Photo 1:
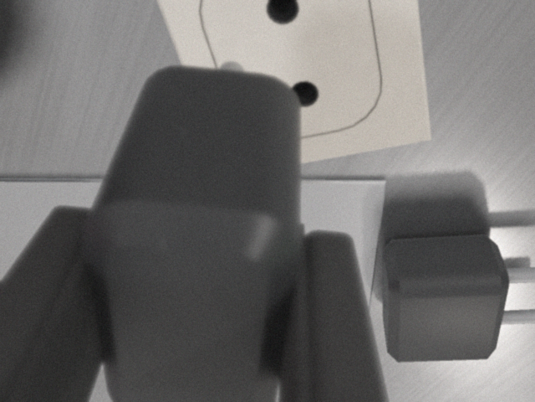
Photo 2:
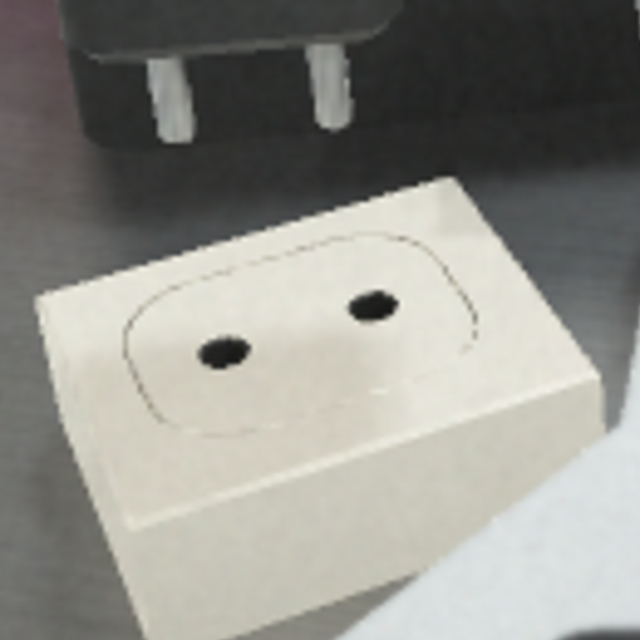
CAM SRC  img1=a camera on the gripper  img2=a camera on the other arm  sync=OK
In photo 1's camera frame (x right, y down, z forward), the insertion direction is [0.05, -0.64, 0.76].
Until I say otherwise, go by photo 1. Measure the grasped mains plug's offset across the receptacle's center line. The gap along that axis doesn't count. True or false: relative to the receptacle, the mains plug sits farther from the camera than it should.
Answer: True

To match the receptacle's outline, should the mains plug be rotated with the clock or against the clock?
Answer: against

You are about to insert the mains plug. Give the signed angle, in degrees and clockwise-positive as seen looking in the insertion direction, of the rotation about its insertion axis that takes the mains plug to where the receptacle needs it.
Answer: -20°

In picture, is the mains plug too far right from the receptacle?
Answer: No

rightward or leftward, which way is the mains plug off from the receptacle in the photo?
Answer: leftward

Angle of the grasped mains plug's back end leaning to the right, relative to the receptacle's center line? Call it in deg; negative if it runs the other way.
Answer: 0
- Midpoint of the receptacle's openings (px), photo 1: [293, 53]
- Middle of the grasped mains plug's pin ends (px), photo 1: [229, 121]
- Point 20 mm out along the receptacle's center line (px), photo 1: [292, 105]
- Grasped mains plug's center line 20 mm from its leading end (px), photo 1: [216, 194]
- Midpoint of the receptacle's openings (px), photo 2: [299, 329]
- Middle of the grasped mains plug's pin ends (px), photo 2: [256, 128]
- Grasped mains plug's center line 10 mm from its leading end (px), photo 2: [246, 58]
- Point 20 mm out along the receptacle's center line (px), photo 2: [279, 193]
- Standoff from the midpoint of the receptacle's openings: 22.5 mm
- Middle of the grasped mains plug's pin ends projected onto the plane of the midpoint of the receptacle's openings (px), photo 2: [279, 279]
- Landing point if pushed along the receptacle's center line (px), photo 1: [240, 61]

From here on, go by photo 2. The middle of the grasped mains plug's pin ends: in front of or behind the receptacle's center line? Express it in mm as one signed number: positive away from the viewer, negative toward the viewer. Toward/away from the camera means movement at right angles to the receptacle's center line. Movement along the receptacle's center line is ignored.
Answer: 11.0

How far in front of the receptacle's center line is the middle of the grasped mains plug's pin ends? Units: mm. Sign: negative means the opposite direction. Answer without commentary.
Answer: -11.0
